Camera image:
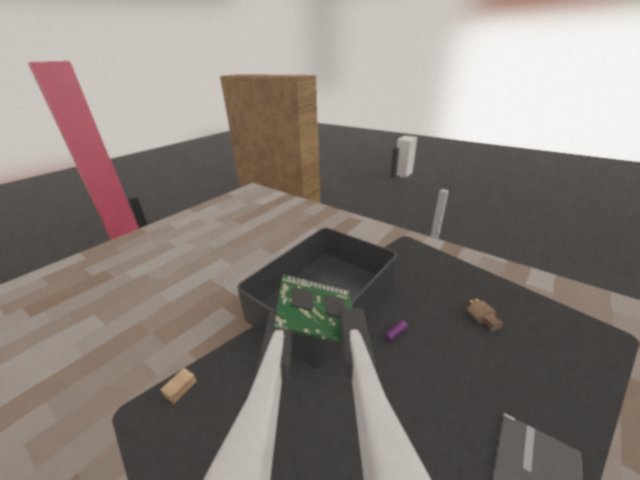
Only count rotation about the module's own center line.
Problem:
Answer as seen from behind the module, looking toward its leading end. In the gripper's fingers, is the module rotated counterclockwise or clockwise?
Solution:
clockwise
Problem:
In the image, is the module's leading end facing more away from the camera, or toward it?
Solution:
away
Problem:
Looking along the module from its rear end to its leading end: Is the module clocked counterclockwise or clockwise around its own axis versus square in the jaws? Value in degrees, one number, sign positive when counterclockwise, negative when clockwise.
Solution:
-17
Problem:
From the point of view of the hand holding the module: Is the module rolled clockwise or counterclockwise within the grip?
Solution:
clockwise
